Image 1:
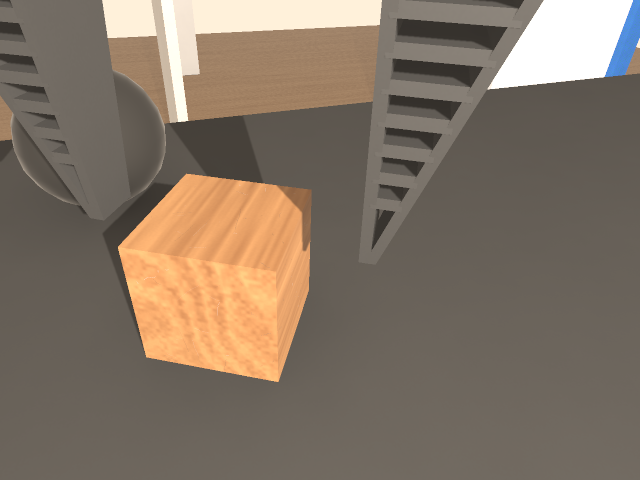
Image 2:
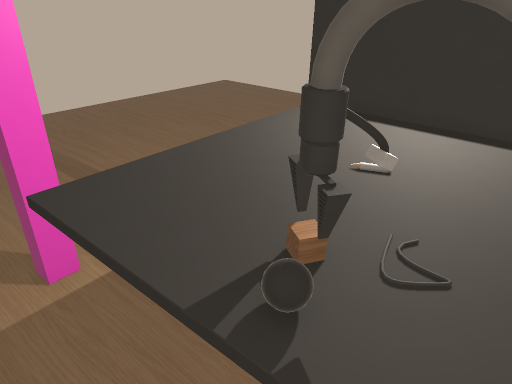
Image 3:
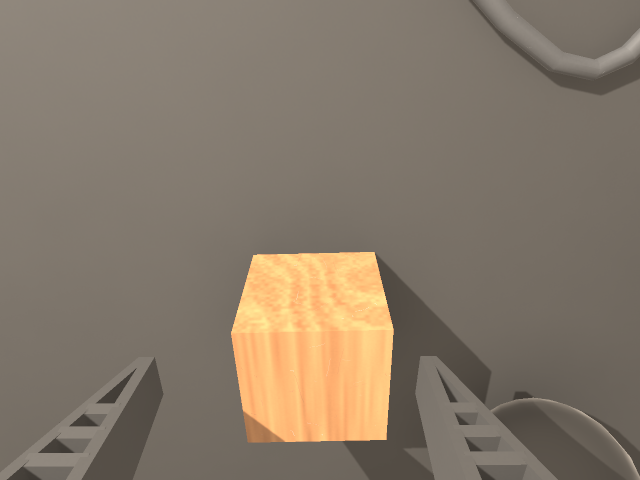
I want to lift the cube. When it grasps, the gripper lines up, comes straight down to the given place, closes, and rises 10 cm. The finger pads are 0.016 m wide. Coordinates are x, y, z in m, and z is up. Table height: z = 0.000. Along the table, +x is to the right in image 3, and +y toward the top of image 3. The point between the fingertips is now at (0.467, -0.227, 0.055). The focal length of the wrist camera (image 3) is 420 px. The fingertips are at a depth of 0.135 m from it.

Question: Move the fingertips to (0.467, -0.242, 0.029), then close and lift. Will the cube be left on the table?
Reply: No

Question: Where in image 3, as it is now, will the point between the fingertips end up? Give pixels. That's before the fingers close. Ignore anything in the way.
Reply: (293, 356)

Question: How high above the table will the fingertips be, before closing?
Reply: 0.029 m

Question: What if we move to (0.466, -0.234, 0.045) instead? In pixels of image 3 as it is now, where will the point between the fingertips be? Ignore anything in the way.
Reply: (287, 369)

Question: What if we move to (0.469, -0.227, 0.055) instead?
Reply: (294, 375)
